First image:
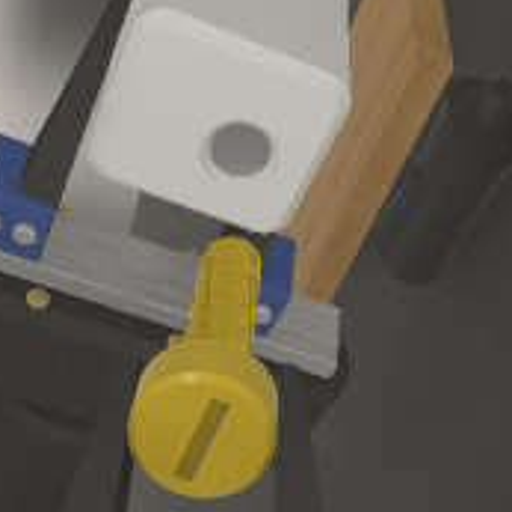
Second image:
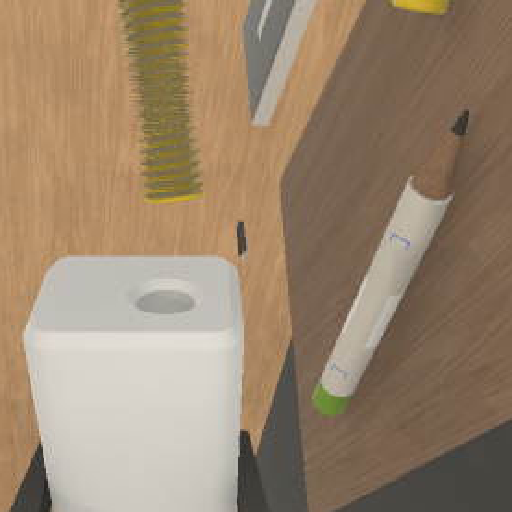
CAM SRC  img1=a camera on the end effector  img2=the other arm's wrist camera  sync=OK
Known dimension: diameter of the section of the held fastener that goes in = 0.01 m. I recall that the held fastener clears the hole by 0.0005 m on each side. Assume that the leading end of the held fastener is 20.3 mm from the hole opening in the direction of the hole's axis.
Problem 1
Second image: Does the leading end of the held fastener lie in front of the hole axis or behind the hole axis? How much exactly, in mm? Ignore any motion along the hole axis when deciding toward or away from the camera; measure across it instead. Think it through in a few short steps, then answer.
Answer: The second image: tip at (174, 198), hole at (165, 295)
The first image: tip at (232, 263), hole at (240, 156)
Let g be the gap along the axis, d the offset away from the second image's camera, and s the offset to the right in the second image
s ≈ 2.1 mm
In the second image it looks 14.9 mm out along the axis: 0.89 g + 0.45 d = 14.9
In the first image it looks 17.3 mm out along the axis: 0.55 g - 0.8 d + 0.22 s = 17.3
Solving: g = 20.3 mm, d = -7.1 mm
Final answer: 7.1 mm in front
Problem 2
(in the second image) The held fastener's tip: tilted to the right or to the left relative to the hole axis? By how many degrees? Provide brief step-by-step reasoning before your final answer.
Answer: Tip at (174, 198)
20 mm back along its center line: (157, 55)
If it were straight, that would be at (171, 57)
The difference has a component of 14.2 px to the left
At about 6.98 px/mm, that's 14.2 / 6.98 = 2.0 mm
Its tail end leans asin(2.0 / 20) = 6° that way, so its tip points to the right
Final answer: 6° right
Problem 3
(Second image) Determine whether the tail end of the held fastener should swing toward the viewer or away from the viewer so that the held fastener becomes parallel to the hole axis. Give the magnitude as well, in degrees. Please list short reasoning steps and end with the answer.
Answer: If it were straight, the held fastener would be seen about 70° from end-on
It's seen about 83° from end-on
Its tail end leans 83 - 70 = 13° away from the viewer, so its tip points toward the viewer
Final answer: 13° toward
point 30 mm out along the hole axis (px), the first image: (231, 265)
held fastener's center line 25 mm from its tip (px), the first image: (219, 333)
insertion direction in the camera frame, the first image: [0.02, -0.71, 0.70]
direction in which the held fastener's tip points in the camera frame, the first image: [0.04, -0.52, 0.85]
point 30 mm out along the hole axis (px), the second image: (159, 121)
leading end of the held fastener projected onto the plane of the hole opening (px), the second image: (177, 313)
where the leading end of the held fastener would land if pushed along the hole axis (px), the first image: (237, 191)
